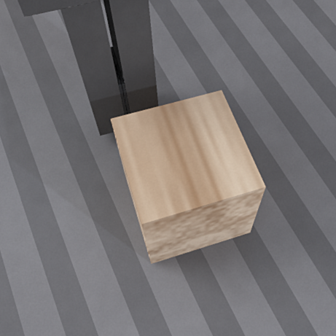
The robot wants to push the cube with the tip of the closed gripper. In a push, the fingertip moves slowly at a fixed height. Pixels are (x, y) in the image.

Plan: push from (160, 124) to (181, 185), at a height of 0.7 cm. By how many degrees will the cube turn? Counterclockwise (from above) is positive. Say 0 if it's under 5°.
0

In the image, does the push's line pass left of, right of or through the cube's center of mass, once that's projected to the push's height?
Through it

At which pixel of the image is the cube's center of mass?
(185, 179)
